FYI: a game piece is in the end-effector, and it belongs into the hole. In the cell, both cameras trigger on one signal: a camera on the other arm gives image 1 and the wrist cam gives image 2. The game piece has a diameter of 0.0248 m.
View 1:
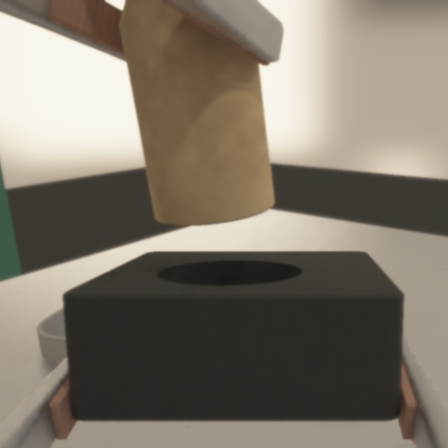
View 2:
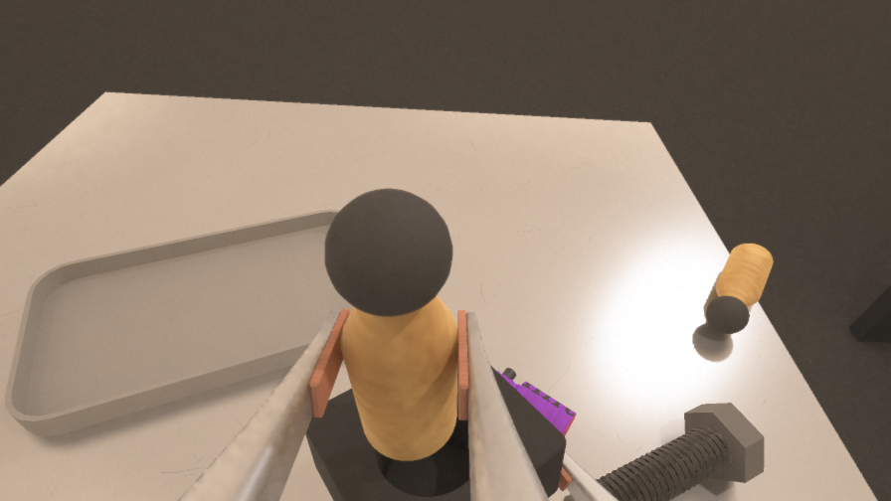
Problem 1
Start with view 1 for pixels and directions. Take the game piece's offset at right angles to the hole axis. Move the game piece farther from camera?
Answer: No
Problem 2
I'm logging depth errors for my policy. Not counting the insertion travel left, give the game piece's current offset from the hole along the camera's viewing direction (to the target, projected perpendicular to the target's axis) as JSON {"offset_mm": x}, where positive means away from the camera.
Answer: {"offset_mm": 3.8}
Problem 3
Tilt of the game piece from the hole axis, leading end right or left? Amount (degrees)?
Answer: right, 7 degrees
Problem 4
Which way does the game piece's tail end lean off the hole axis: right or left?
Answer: left
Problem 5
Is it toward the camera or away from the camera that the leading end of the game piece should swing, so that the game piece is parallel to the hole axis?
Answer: toward
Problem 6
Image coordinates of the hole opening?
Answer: (230, 271)
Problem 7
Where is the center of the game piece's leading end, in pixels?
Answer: (215, 210)
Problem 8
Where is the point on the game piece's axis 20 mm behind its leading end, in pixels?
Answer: (201, 111)
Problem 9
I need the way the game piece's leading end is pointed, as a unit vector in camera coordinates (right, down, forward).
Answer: [0.09, 0.94, 0.32]
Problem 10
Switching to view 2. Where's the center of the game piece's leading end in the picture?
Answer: (409, 414)
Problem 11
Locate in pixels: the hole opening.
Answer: (429, 444)
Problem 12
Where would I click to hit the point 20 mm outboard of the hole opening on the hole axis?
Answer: (425, 397)
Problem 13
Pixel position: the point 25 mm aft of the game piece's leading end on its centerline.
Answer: (403, 363)
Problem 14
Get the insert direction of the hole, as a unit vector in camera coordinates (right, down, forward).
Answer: [0.03, 0.82, 0.57]
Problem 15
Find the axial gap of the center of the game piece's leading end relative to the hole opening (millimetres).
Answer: 12.2 mm
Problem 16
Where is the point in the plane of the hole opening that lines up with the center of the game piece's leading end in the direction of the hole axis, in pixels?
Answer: (412, 442)
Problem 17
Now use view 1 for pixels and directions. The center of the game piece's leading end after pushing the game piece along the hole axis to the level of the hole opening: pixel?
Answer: (217, 268)
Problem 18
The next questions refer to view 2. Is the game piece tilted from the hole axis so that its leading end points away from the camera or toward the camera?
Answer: away
